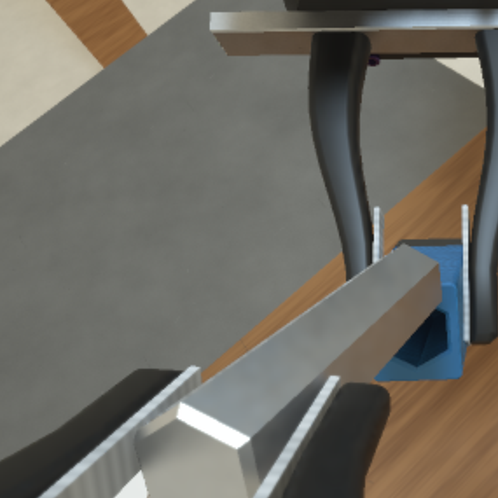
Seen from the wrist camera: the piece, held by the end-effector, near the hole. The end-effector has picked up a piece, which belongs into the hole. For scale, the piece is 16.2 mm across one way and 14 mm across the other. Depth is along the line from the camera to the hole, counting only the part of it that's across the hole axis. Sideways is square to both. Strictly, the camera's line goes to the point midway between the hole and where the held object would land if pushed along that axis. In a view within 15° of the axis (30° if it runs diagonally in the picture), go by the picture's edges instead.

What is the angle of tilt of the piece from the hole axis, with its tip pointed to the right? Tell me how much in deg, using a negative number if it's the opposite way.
+8.4
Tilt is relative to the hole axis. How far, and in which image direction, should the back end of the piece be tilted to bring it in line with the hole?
8.4° to the right
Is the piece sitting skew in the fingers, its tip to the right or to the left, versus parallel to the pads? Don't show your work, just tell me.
Right
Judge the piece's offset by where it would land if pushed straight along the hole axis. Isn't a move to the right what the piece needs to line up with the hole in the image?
Yes
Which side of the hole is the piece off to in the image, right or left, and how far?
Left, 5.5 mm
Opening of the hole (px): (413, 334)
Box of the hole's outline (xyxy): [379, 300, 447, 367]
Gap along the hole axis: 0.31 cm
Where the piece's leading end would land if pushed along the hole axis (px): (412, 276)
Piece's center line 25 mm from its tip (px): (365, 319)
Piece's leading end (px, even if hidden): (410, 280)
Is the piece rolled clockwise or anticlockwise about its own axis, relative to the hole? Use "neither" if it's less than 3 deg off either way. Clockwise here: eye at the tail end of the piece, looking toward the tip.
neither
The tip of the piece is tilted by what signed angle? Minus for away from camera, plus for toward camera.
+5.1°
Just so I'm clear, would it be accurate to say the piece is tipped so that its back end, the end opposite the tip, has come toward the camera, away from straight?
No
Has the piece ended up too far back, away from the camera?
No
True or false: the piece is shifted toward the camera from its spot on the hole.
True
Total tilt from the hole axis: 9.9 deg
